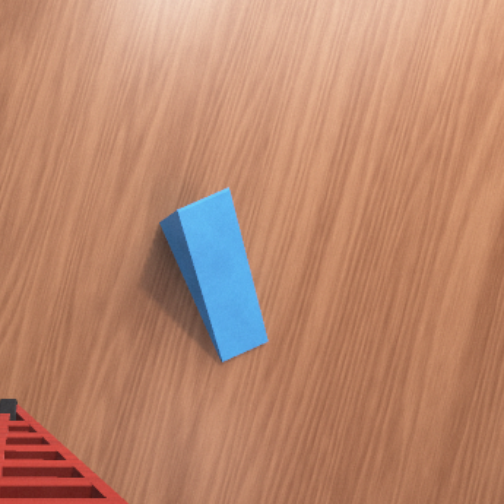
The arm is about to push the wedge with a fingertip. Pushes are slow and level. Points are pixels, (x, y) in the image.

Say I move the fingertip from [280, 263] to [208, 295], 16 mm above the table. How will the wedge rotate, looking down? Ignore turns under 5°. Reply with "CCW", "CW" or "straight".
CW

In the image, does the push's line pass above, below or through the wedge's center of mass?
Below it
